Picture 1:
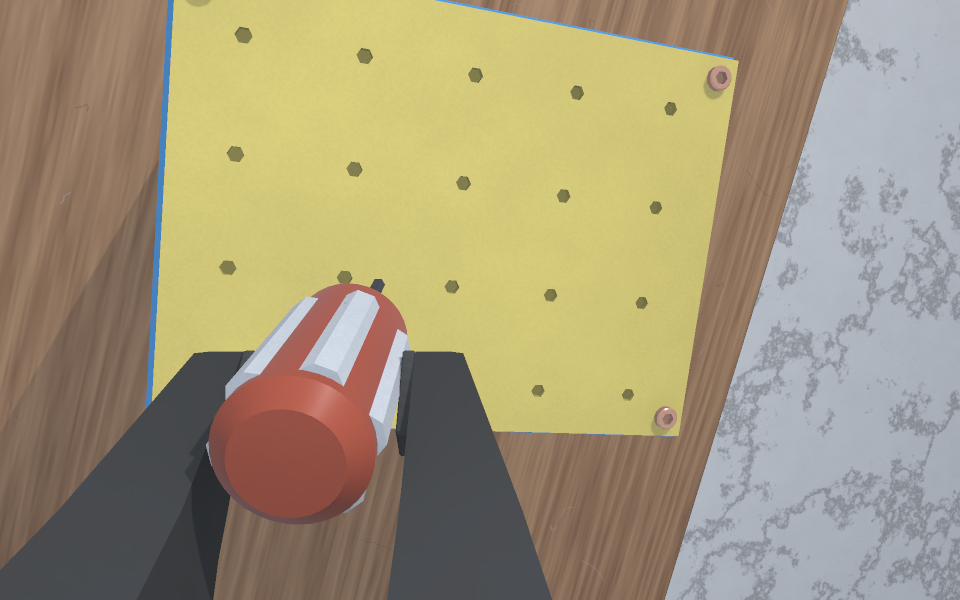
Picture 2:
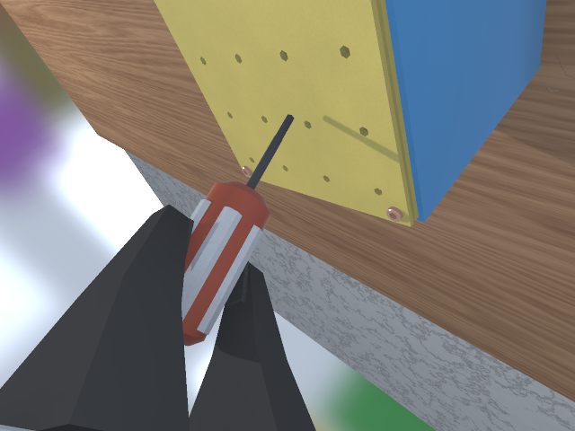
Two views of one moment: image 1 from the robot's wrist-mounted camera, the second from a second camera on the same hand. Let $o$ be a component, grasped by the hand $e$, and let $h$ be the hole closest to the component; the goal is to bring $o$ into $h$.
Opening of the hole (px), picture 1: [344, 277]
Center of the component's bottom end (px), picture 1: [378, 284]
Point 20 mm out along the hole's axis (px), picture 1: [352, 289]
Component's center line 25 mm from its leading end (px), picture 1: [361, 317]
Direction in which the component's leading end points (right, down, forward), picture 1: [0.00, -0.29, 0.96]
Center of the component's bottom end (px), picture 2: [290, 116]
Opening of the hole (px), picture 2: [307, 124]
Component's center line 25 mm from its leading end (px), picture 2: [259, 171]
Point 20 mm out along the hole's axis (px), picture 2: [272, 155]
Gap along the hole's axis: 6.5 mm
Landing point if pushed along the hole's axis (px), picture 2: [301, 107]
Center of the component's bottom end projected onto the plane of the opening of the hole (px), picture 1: [375, 280]
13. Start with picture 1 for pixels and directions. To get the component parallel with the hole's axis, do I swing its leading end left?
Yes
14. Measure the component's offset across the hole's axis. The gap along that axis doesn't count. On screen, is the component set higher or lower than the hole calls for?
lower
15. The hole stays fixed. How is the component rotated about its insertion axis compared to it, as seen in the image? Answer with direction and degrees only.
counterclockwise 7.8 degrees
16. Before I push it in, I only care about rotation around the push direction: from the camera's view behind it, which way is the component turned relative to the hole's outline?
Counterclockwise
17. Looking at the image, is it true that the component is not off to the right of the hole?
No
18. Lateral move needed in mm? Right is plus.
-7.2 mm
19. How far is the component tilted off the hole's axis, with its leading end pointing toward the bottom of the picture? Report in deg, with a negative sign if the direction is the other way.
-7.5
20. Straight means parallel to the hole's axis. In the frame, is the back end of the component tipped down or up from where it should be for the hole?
down
